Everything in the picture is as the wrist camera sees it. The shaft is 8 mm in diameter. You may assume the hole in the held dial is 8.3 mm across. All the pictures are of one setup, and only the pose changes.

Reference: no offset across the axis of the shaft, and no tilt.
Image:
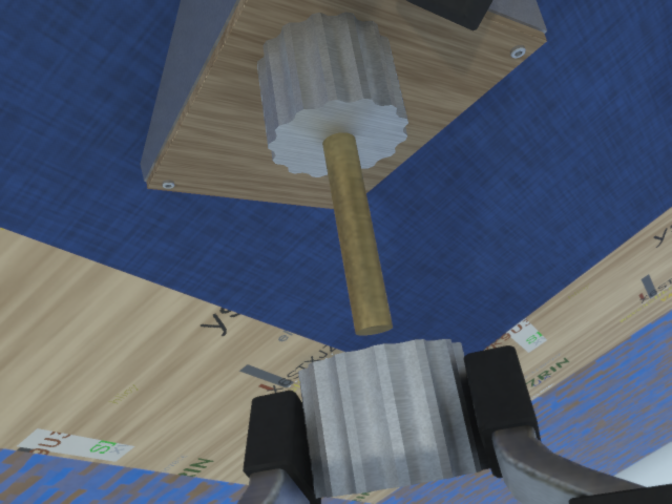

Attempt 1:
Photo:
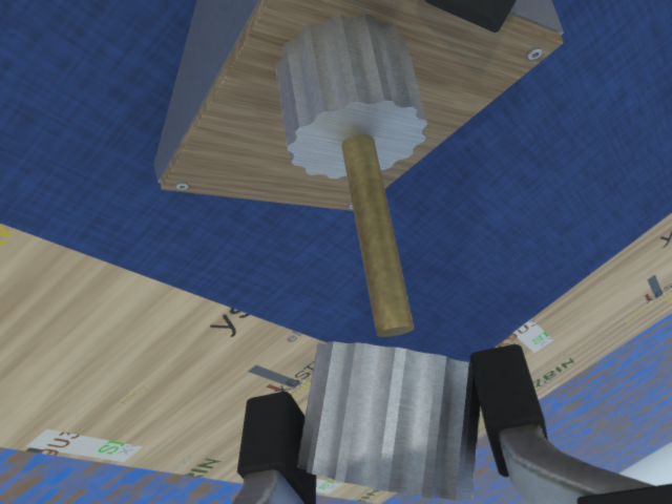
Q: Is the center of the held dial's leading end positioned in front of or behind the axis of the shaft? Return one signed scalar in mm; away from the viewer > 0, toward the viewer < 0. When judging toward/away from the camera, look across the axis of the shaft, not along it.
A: -1

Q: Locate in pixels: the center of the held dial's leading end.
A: (398, 358)
